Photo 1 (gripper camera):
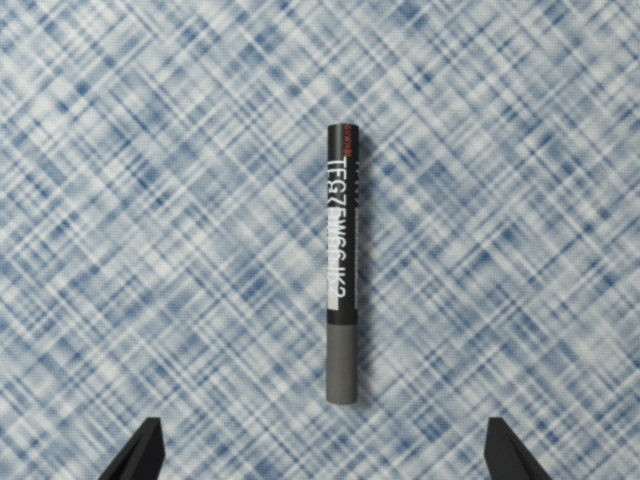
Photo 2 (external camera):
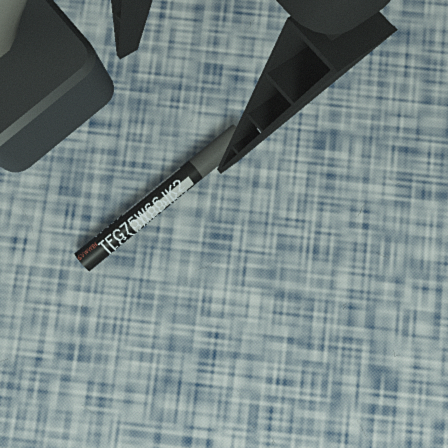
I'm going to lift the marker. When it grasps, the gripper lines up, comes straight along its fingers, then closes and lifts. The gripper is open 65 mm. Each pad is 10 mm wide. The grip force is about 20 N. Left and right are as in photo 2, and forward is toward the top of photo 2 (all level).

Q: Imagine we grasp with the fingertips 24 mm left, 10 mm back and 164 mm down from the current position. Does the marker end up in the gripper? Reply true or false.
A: true
